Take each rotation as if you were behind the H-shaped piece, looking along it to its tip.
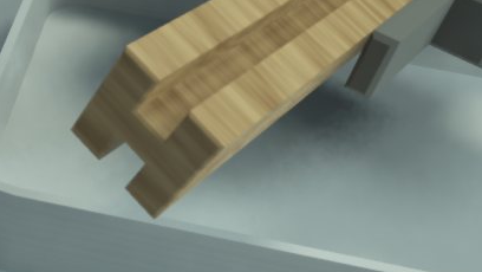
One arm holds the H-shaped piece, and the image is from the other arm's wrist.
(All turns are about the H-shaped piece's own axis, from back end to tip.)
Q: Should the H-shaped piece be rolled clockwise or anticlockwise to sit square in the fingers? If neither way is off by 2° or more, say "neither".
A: clockwise
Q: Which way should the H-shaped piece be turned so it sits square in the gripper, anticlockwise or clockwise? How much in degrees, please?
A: clockwise, 19°
